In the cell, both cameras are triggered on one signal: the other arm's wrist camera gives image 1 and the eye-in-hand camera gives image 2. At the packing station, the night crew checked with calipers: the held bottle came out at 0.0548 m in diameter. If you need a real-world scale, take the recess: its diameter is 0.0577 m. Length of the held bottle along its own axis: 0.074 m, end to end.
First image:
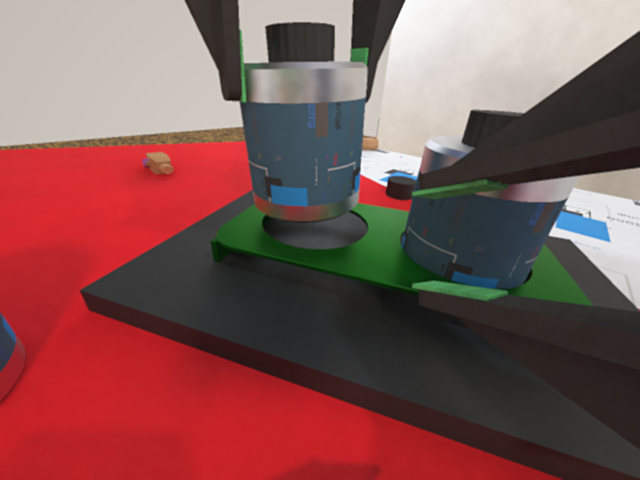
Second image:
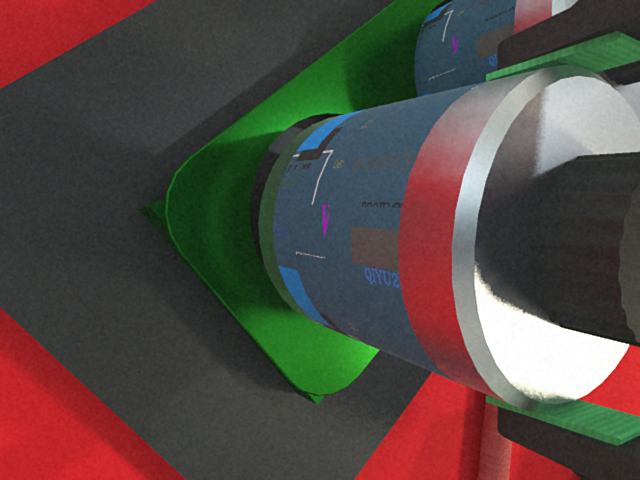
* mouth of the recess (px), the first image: (315, 221)
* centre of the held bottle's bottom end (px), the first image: (307, 200)
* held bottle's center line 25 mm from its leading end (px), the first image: (305, 152)
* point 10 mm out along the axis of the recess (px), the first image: (316, 204)
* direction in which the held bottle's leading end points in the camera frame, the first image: [0.01, 0.85, 0.53]
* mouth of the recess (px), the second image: (342, 214)
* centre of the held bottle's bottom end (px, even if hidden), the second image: (350, 223)
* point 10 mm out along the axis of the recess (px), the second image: (363, 213)
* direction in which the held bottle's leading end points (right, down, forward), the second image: [-0.54, -0.08, 0.84]
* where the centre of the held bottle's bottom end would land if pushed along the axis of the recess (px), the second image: (327, 224)
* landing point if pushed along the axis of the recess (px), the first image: (306, 218)
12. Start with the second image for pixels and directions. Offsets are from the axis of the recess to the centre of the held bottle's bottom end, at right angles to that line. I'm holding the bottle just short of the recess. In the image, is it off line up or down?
down
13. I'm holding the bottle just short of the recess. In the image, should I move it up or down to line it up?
up
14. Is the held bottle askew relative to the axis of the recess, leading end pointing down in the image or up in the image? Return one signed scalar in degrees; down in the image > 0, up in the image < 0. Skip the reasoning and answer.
-4.5
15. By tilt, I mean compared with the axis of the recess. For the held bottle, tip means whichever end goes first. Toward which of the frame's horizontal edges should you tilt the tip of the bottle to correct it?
Toward the bottom edge
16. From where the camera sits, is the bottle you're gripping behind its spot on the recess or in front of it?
In front
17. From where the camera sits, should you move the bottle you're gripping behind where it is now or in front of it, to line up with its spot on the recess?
Behind
